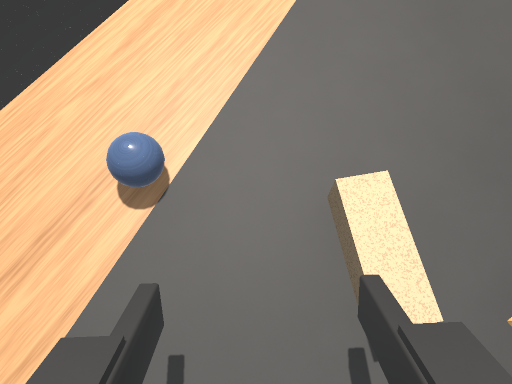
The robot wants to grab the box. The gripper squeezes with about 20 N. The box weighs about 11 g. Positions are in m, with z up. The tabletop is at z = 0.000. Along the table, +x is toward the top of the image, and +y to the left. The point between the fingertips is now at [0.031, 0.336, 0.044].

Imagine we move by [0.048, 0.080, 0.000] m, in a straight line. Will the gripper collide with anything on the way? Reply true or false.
false
